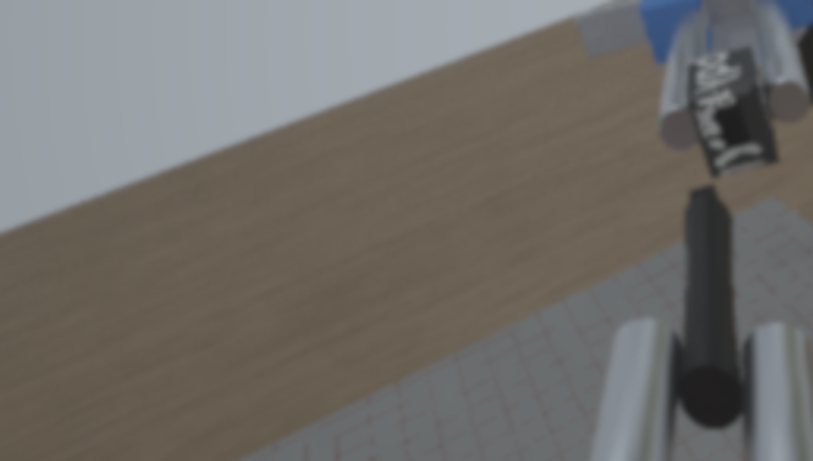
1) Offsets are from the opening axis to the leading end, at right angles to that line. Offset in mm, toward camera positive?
-6.6 mm

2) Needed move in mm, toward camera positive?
6.6 mm

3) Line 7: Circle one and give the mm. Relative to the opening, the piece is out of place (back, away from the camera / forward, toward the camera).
Back, away from the camera, 6.6 mm

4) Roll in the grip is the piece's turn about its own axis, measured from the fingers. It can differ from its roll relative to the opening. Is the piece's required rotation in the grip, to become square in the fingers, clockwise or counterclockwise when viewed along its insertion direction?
Clockwise

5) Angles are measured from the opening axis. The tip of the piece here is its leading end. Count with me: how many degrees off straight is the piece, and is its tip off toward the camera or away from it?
4 degrees, toward the camera.

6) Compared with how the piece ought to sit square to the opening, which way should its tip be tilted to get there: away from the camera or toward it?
Away from the camera

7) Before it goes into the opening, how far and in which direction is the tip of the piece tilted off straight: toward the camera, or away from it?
4° toward the camera

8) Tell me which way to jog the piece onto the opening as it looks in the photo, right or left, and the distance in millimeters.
Right, 5.9 millimeters

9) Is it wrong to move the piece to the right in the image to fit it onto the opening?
No
